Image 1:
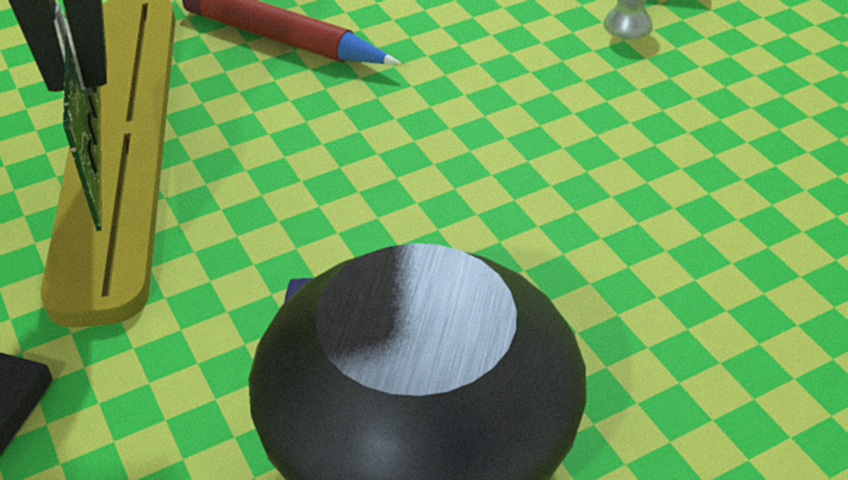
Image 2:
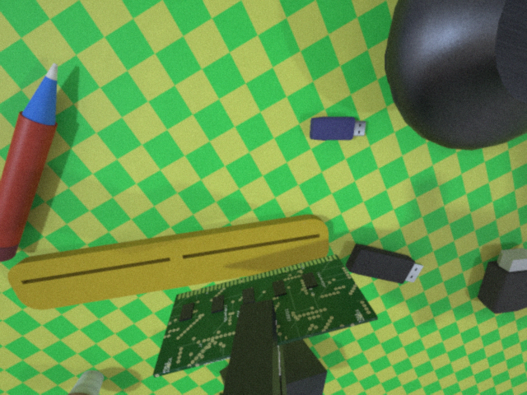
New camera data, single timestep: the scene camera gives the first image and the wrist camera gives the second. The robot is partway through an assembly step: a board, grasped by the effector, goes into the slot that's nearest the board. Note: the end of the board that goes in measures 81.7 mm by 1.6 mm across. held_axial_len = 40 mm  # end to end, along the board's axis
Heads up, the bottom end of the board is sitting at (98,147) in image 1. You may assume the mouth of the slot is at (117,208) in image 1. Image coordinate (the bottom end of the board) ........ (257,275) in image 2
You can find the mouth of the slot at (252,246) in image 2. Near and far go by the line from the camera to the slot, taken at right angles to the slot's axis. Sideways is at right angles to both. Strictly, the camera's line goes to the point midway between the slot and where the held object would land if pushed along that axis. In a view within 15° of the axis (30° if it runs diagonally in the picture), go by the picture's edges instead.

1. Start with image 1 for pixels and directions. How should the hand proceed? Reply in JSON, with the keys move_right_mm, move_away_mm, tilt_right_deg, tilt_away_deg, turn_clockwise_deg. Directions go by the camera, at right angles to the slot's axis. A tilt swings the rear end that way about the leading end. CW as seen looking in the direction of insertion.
{"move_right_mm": 0.1, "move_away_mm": 0.4, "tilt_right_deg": 0, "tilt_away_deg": -1, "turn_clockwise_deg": 6}

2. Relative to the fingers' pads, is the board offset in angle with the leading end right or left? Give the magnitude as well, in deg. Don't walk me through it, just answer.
0.9° right

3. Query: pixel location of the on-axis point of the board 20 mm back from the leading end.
(84,97)

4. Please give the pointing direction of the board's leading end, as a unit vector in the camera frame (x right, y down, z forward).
[0.02, 0.72, 0.69]

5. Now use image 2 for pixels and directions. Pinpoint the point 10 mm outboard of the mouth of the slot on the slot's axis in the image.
(253,255)

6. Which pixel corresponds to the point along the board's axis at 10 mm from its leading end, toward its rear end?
(259,288)

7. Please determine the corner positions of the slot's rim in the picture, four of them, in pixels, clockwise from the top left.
(183,255), (318,234), (318,237), (184,258)

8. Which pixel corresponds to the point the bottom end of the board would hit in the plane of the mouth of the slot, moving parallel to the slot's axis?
(253,246)

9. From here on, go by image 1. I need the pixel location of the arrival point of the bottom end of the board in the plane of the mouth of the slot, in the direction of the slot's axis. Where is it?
(117,209)
